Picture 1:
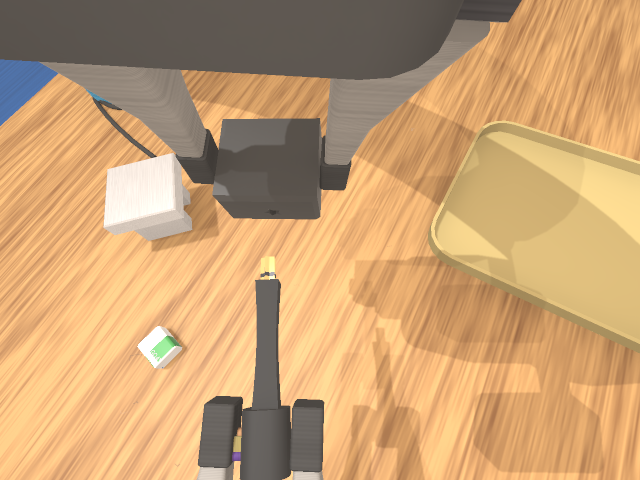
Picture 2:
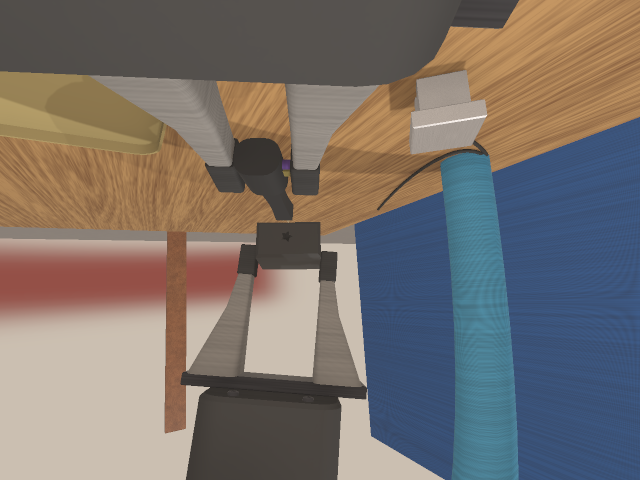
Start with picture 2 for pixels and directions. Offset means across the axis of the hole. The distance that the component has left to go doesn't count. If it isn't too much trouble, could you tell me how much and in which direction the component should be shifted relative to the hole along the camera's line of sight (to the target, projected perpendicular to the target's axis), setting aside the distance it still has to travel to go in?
4 mm toward the camera
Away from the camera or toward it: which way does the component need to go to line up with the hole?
toward
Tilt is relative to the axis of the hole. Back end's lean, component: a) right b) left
b
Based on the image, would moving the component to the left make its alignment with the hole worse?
No
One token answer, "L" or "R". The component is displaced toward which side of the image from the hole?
R
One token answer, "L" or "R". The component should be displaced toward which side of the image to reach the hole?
L
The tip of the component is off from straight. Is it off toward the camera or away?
away
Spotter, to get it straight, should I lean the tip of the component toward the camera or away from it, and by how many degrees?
Toward the camera, 3.7°
